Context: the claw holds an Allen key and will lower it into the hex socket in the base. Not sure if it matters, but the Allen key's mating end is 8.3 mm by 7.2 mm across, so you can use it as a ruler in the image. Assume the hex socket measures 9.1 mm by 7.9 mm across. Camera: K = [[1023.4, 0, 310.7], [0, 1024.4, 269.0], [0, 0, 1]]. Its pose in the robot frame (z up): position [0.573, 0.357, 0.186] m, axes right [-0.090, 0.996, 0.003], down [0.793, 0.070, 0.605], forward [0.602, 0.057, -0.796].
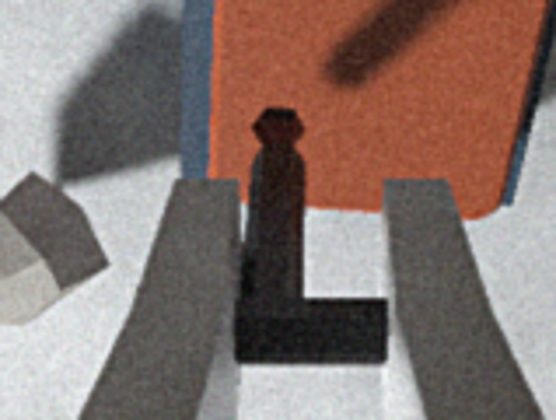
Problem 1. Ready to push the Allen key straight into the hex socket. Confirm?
Not yet. Roll the Allen key 5.1° clockwise, as seen from its tail end. Then guide it straight in.
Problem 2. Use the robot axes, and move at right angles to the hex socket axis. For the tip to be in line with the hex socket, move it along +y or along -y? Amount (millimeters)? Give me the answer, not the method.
0.2 mm -y
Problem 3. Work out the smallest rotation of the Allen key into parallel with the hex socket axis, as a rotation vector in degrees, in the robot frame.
[0, 1, 0]
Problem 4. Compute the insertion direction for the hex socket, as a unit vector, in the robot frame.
[0.00, 0.00, -1.00]
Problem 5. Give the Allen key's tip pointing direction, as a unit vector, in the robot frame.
[0.01, 0.00, -1.00]
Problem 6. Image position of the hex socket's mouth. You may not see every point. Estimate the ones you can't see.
(278, 128)
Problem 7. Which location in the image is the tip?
(278, 160)
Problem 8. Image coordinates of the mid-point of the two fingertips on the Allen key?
(311, 250)
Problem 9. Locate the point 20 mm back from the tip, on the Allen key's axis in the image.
(274, 234)
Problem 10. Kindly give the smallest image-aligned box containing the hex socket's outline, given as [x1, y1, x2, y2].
[252, 106, 305, 150]
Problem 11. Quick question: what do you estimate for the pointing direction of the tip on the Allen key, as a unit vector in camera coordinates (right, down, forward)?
[0.00, -0.60, 0.80]
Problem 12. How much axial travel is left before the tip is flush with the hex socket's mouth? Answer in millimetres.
9.8 mm
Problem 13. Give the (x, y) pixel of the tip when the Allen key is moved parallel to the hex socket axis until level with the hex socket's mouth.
(279, 129)
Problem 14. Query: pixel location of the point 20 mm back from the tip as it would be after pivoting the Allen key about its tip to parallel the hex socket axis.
(275, 236)
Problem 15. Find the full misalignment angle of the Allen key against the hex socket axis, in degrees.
0.7
